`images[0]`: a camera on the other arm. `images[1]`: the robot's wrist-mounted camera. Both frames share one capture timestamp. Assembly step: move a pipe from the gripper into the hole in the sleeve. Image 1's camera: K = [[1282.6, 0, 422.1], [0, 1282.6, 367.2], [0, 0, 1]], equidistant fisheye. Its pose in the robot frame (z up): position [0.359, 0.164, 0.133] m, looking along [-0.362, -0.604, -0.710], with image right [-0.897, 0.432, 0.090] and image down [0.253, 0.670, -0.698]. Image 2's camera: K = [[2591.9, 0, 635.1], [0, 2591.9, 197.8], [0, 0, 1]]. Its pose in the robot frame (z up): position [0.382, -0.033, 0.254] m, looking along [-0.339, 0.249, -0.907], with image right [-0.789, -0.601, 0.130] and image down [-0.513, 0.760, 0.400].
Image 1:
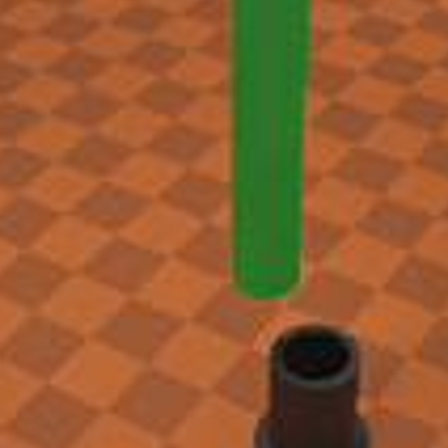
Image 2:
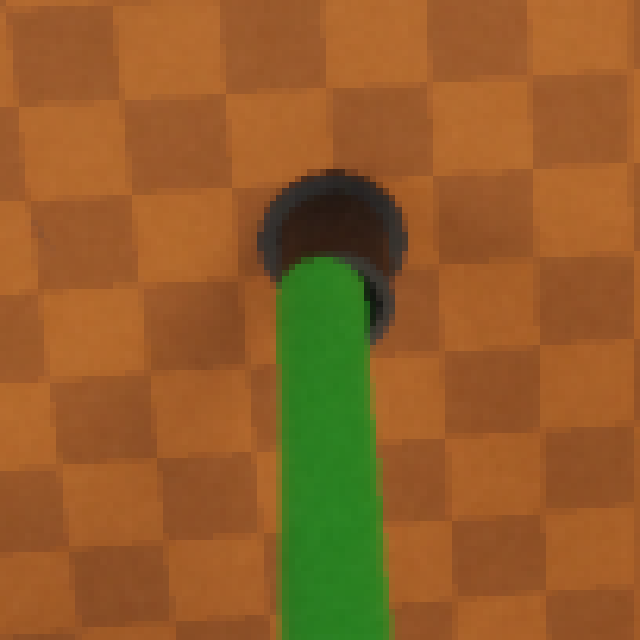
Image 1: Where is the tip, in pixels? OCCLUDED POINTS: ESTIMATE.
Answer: [265, 277]
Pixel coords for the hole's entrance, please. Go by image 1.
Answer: [315, 355]
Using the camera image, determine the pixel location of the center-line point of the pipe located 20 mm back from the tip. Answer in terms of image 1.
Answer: [267, 144]
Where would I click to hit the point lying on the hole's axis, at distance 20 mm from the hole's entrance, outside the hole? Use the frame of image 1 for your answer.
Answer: [320, 234]
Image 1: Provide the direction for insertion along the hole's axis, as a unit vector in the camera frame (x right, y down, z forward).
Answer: [-0.09, 0.70, 0.71]
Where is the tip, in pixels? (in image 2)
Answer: [321, 297]
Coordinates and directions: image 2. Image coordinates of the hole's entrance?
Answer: [336, 306]
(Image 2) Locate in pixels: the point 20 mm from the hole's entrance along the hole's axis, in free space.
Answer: [342, 399]
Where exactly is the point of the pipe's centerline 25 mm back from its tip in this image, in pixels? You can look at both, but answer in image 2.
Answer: [326, 421]
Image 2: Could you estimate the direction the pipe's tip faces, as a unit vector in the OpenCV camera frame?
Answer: [-0.13, -0.40, 0.91]
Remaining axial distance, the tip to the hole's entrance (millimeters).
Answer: 11.3 mm
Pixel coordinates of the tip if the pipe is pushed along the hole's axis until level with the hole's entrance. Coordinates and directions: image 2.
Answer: [318, 248]
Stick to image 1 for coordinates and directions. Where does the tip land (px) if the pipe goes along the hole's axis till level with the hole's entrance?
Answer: [265, 343]
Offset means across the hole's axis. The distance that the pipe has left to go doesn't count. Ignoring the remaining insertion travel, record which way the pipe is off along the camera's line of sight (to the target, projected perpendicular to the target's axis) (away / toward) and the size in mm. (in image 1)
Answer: Away, 2.0 mm
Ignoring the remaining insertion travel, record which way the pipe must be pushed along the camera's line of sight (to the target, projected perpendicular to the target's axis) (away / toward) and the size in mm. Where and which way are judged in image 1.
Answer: Toward, 2.0 mm
